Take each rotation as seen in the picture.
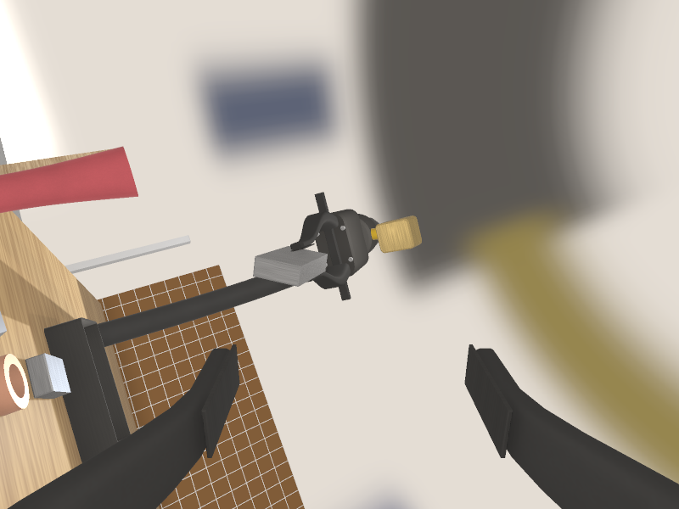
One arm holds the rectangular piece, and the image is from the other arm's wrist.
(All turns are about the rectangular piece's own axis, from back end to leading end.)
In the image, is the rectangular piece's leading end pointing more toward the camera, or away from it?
toward

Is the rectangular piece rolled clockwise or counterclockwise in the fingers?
clockwise
